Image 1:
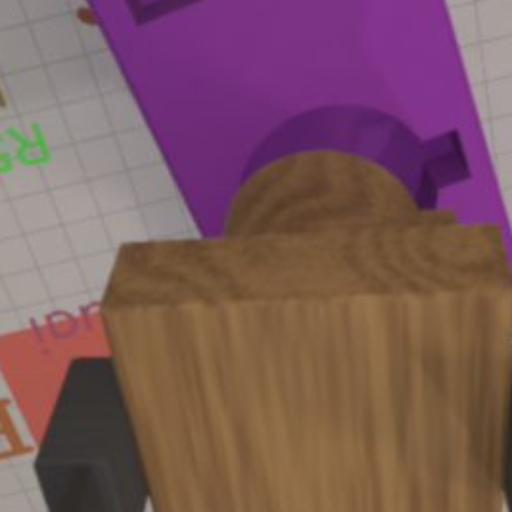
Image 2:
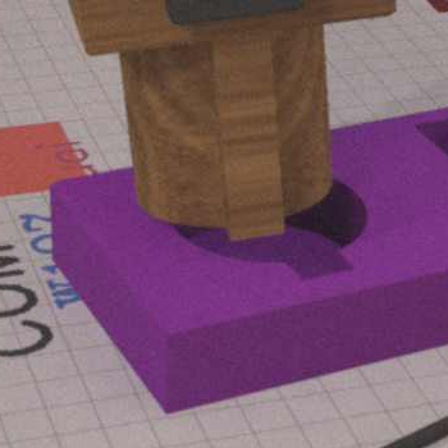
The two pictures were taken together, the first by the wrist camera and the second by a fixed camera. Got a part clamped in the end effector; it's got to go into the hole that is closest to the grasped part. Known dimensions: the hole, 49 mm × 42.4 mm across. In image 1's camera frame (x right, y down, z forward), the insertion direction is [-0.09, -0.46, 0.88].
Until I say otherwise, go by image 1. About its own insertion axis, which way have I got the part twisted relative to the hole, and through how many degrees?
Clockwise, through 15 degrees.
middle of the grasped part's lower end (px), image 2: (234, 187)
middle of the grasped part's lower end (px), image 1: (322, 237)
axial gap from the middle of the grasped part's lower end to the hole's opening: 3.5 mm
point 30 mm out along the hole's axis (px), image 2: (274, 77)
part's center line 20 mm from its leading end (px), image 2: (225, 95)
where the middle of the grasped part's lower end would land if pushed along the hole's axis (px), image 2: (233, 202)
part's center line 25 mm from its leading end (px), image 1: (321, 313)
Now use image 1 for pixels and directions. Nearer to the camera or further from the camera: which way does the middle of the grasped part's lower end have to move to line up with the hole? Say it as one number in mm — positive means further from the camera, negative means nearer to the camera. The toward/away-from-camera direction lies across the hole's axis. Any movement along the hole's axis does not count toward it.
-5.6
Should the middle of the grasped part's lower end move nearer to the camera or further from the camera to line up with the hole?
nearer
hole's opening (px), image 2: (266, 210)
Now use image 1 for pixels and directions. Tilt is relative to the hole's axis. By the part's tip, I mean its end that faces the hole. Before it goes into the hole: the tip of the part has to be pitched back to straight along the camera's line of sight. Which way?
Away from the lens
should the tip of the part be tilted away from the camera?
yes
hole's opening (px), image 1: (338, 200)
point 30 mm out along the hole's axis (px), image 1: (360, 272)
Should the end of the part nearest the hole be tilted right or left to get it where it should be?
left
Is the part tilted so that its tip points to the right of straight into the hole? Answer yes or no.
yes
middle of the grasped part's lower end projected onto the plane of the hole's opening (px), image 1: (320, 229)
